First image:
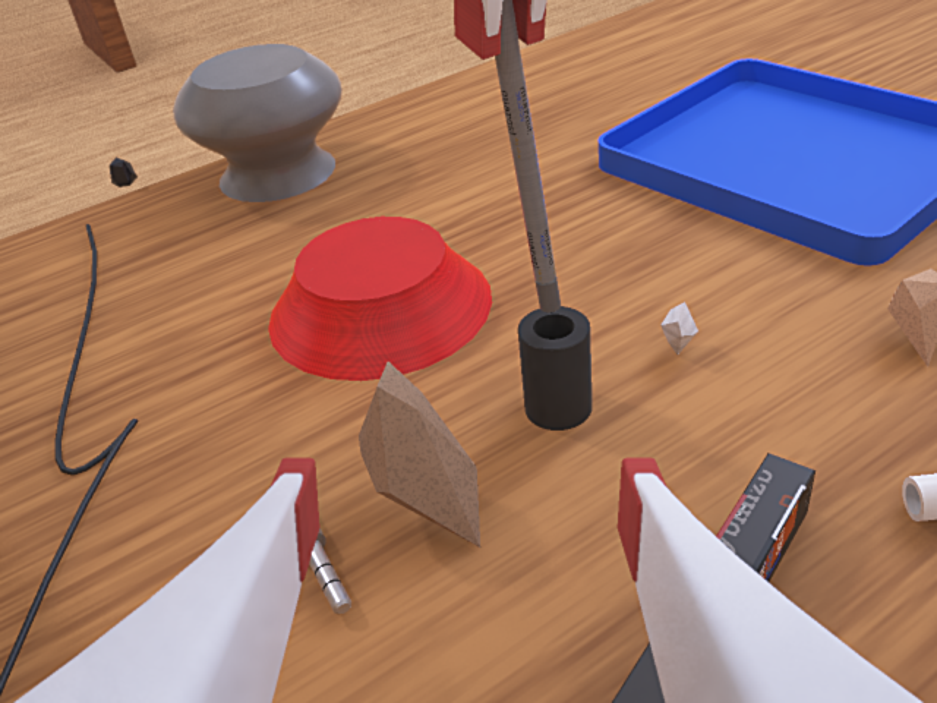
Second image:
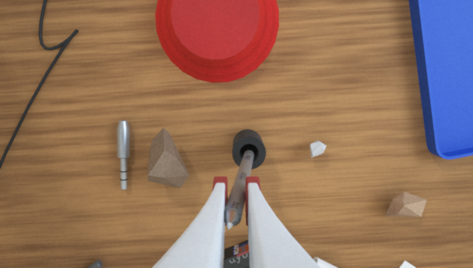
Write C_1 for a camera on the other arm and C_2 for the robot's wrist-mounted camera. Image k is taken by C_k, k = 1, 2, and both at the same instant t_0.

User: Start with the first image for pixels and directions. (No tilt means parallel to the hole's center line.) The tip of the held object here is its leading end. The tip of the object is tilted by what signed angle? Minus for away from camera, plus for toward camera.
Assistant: -1.6°
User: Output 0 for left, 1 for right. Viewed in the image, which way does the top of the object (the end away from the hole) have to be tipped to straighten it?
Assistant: 1
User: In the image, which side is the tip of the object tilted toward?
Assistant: Right
